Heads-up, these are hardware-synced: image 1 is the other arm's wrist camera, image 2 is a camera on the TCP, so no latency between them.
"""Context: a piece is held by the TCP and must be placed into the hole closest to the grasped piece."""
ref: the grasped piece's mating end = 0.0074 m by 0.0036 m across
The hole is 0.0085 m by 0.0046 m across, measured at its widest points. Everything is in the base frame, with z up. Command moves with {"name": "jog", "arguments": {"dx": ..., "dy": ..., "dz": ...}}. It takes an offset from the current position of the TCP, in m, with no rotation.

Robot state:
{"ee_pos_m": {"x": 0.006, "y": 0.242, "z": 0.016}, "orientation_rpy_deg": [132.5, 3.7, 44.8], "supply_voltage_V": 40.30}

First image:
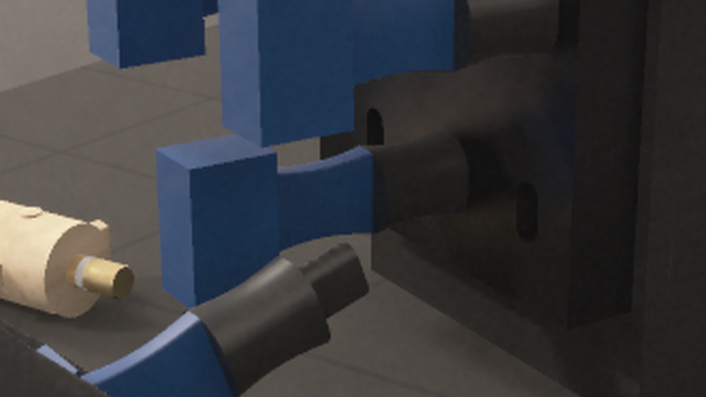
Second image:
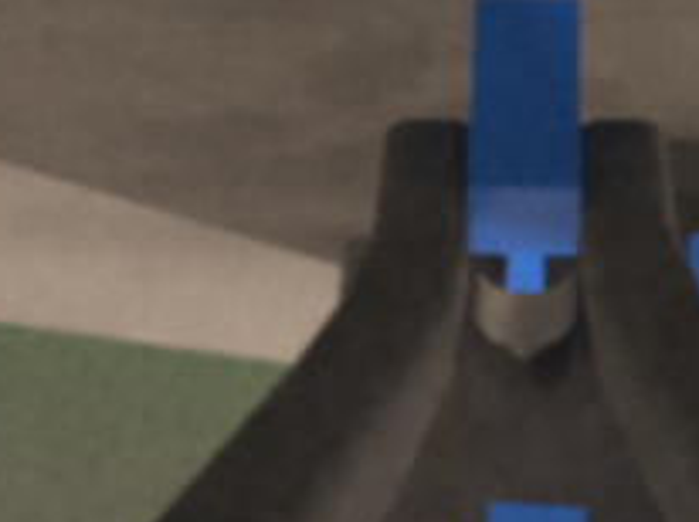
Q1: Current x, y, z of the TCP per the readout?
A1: {"x": 0.006, "y": 0.242, "z": 0.016}

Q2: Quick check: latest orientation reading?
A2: [132.5, 3.7, 44.8]

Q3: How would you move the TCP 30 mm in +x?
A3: {"name": "jog", "arguments": {"dx": 0.030, "dy": 0.000, "dz": 0.000}}
